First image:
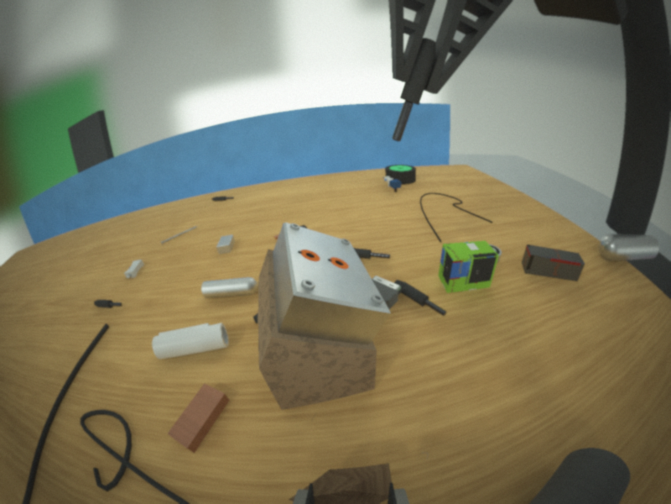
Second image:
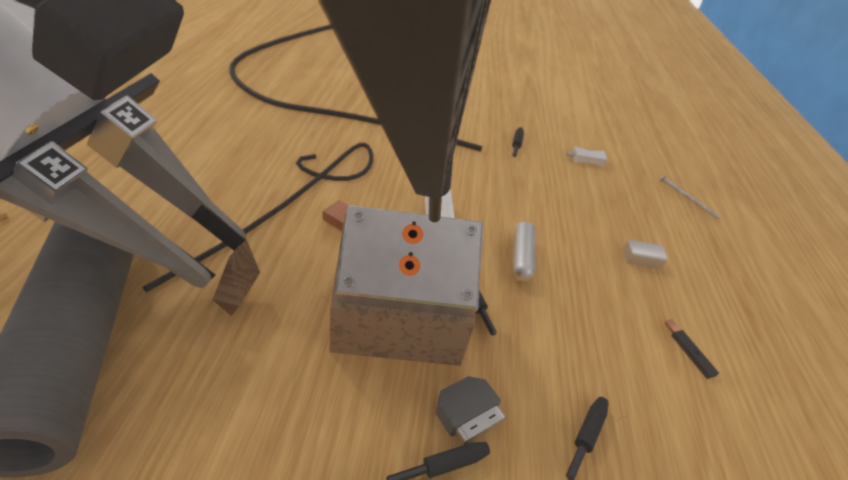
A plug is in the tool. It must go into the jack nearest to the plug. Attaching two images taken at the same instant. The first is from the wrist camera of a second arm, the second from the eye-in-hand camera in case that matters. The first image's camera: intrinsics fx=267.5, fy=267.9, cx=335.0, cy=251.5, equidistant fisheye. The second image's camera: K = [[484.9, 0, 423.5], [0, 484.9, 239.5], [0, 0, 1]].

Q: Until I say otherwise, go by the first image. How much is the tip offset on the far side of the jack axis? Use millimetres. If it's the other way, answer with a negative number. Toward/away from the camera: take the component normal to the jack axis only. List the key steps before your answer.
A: The first image: tip at [395, 140], jack at [339, 263]
The second image: tip at [434, 218], jack at [409, 265]
Let g be the gap along the axis, d the offset away from the first image's camera, and s the offset to the right in the first image
s ≈ -0.8 mm
In the first image it looks 56.5 mm out along the axis: 0.91 g + 0.41 d = 56.5
In the second image it looks 3.3 mm across the axis (right is positive): 0.96 d - 0.27 s = 3.3
Solving: g = 60.6 mm, d = 3.2 mm
=> 3.2
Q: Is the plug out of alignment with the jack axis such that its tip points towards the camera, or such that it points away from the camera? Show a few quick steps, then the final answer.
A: If it were straight, the plug would be seen about 95° from end-on
It's seen about 85° from end-on
Its rear end leans 95 - 85 = 10° towards the camera, so its tip points away from the camera
=> away
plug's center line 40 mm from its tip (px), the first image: [424, 54]
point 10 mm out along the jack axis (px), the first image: [348, 244]
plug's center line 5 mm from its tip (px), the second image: [434, 209]
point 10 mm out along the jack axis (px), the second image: [411, 258]
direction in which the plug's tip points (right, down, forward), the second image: [-0.01, 0.48, 0.88]
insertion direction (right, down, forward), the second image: [-0.11, 0.32, 0.94]
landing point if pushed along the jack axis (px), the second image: [416, 267]
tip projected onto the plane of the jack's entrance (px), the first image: [338, 259]
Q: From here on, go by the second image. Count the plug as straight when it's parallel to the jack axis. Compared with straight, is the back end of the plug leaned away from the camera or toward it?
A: Away from the camera
